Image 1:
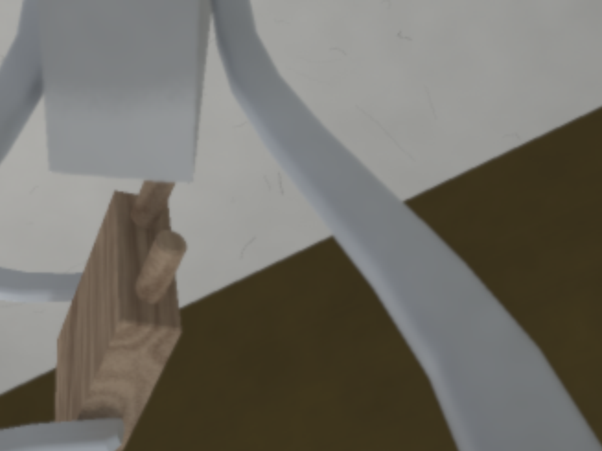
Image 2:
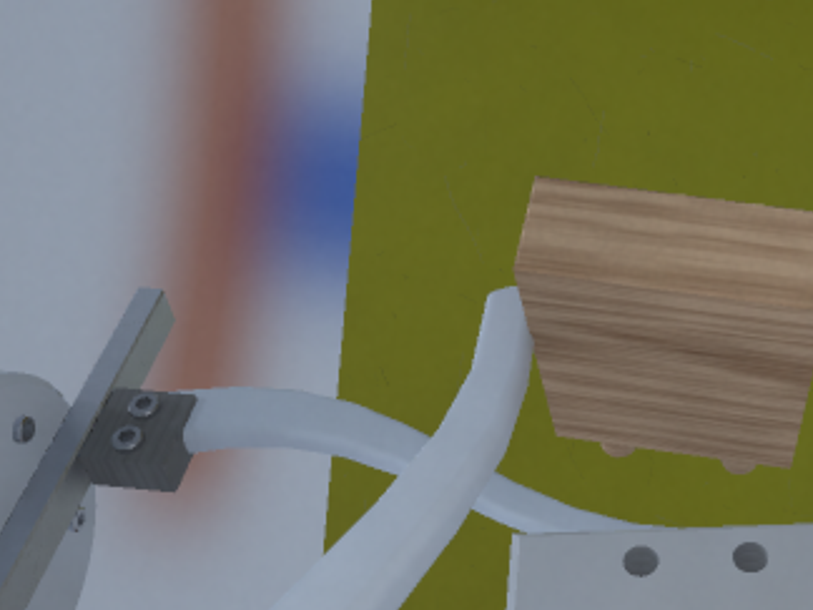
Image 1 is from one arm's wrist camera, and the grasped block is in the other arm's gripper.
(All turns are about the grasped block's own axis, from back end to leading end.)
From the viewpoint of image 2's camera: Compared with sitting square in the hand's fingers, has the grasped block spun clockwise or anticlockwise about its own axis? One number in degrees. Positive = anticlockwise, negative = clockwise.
-10

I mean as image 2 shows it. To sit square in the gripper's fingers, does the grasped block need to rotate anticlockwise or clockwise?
anticlockwise
